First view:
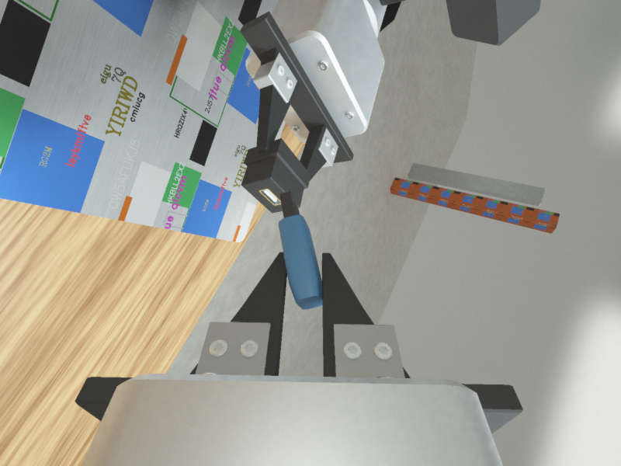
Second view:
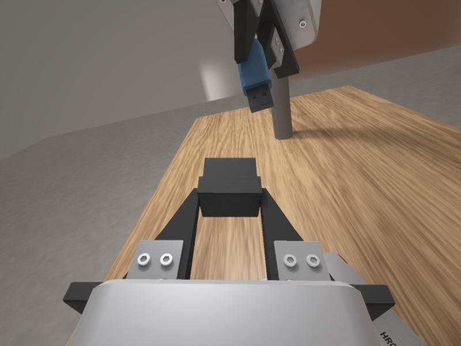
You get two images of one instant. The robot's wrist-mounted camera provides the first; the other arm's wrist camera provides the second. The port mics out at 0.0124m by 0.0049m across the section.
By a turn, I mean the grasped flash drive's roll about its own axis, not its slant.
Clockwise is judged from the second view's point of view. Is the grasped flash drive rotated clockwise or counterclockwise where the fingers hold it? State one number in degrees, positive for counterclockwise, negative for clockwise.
-13
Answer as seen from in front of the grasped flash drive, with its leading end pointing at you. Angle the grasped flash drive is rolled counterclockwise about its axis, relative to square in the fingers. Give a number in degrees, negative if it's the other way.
-13
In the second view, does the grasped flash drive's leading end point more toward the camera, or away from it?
toward
